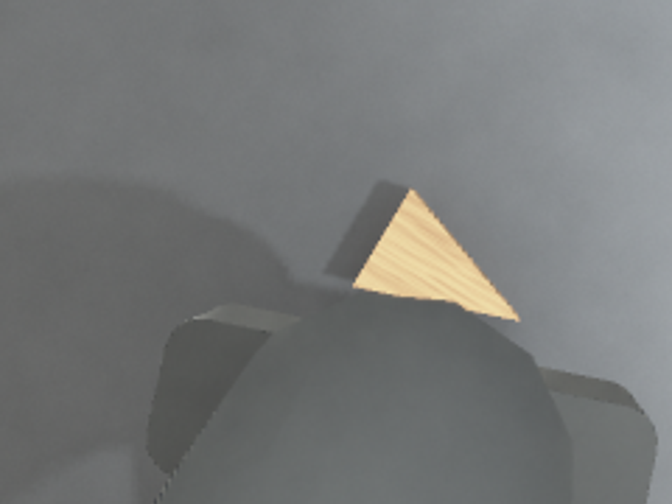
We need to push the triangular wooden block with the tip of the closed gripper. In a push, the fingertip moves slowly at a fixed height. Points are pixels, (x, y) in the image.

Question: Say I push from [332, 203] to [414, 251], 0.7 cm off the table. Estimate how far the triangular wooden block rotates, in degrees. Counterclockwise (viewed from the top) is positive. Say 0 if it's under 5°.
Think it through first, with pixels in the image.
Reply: In the image, it goes mostly right.
The center of mass is at [429, 263].
The push's line passes through the center of mass.
Pushing right, through the center of mass, slides it with almost no turn.
Answer: 0
